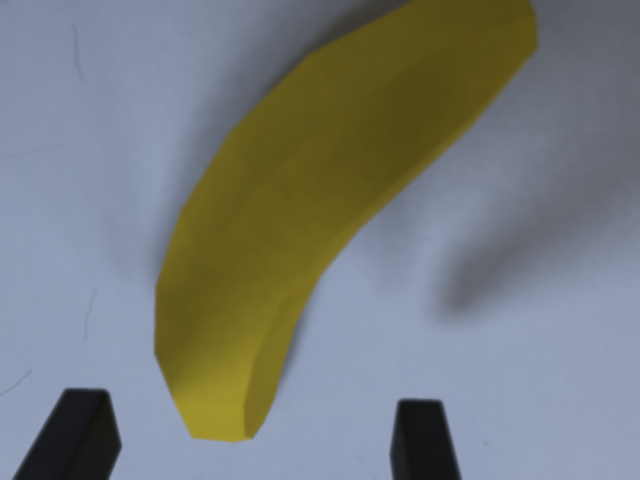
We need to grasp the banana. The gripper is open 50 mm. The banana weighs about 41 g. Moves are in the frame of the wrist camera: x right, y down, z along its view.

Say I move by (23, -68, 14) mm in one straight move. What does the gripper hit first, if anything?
The banana
